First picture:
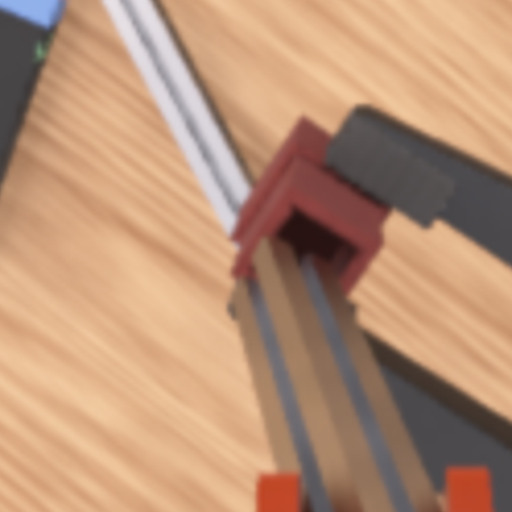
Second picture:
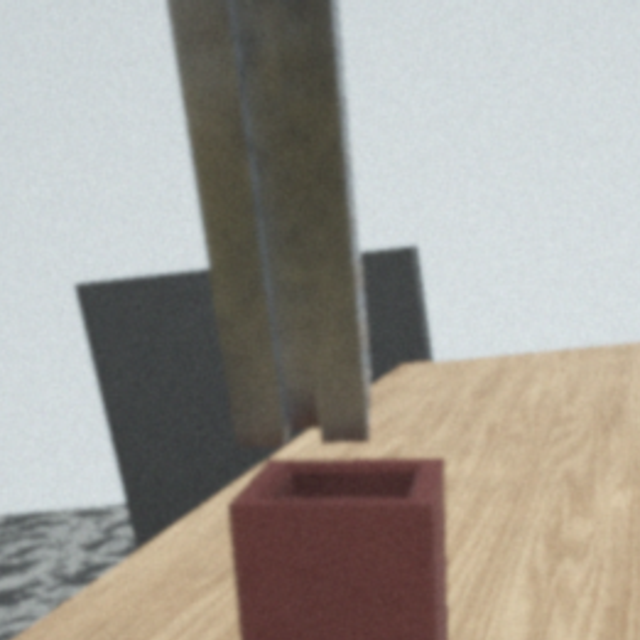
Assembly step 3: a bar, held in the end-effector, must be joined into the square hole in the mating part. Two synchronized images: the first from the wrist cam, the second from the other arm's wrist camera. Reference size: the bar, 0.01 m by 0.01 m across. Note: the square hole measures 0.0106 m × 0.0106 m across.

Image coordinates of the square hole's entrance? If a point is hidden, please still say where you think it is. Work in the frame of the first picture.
[306, 260]

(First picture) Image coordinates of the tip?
[280, 280]

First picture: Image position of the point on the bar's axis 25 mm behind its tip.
[310, 364]

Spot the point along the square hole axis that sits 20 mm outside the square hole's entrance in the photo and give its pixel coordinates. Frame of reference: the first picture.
[299, 303]

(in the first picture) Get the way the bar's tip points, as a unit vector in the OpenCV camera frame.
[-0.19, -0.36, 0.92]

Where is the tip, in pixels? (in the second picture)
[307, 417]

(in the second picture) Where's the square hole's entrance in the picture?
[344, 479]

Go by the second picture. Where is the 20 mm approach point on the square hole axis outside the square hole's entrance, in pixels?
[329, 214]

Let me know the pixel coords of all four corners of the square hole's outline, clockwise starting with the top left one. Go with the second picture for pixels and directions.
[291, 464], [416, 464], [405, 496], [264, 496]

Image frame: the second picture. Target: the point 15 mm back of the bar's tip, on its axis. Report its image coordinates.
[285, 226]

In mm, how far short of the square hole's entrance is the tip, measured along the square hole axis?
5 mm

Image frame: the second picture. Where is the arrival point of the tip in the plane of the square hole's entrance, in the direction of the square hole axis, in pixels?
[311, 474]

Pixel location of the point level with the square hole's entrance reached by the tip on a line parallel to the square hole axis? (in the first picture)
[282, 271]

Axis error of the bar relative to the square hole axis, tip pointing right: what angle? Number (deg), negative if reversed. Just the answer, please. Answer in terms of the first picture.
-12

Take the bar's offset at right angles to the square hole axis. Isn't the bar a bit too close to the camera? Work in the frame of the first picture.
No

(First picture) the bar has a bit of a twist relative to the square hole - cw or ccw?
ccw

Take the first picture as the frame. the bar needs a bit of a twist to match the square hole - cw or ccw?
cw

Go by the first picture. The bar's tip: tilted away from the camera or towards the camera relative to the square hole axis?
Towards
